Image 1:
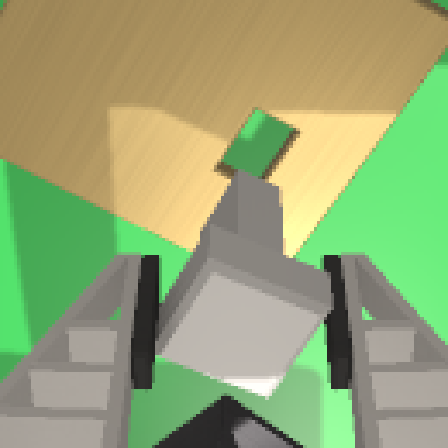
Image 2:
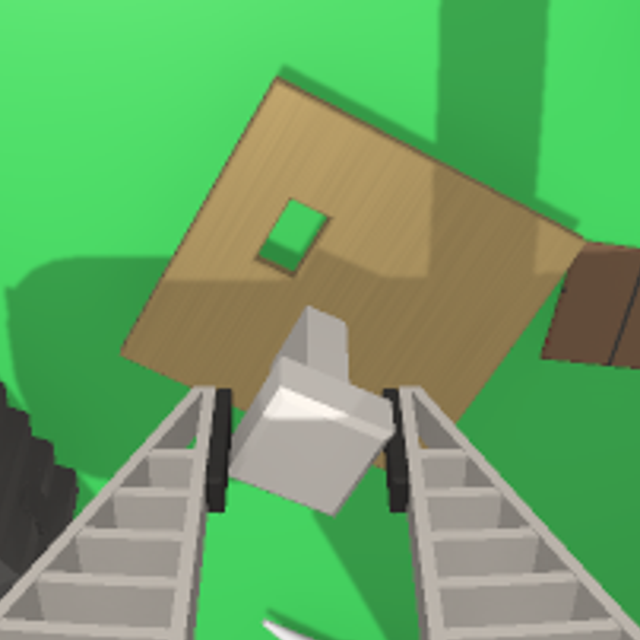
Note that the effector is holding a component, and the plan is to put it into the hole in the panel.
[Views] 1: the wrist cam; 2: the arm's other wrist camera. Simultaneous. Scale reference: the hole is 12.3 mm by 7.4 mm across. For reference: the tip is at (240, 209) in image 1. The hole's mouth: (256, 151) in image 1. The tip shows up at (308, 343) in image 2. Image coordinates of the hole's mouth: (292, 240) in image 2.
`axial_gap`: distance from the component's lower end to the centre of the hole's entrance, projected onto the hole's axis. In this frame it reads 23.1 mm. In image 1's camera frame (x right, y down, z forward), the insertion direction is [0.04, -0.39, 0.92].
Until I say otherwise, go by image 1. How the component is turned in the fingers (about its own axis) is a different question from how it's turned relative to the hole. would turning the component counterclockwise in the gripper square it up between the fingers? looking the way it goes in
yes
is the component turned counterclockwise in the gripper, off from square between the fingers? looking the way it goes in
no
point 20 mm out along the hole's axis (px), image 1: (251, 227)
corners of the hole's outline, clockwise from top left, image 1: (255, 110), (298, 131), (257, 190), (215, 169)
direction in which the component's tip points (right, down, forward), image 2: [0.00, -0.37, 0.93]
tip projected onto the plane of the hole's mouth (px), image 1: (247, 122)
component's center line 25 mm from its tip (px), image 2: (308, 451)
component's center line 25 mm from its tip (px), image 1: (239, 327)
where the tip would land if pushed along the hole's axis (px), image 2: (302, 268)
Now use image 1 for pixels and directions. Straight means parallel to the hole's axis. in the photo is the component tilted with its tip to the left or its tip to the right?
left
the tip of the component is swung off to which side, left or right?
left
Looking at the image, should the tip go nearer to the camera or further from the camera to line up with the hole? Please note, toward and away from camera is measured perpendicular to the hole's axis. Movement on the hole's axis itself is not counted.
further
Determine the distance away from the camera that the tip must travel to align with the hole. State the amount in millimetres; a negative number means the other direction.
5.0
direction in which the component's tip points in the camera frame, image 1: [0.00, -0.37, 0.93]
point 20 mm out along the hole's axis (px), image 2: (297, 302)
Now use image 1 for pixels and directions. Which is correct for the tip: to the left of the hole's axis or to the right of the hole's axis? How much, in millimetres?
left, 1.8 mm
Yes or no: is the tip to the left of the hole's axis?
yes
